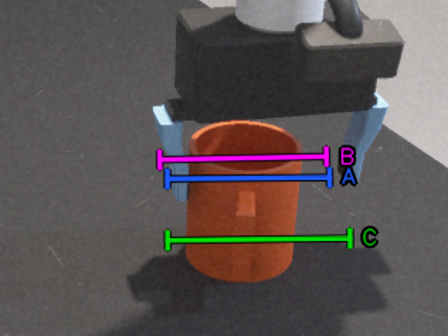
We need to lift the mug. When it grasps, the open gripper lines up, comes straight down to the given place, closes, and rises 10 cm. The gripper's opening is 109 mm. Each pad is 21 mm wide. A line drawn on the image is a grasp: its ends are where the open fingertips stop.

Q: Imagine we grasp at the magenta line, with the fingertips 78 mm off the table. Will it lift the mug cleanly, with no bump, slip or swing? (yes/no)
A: yes
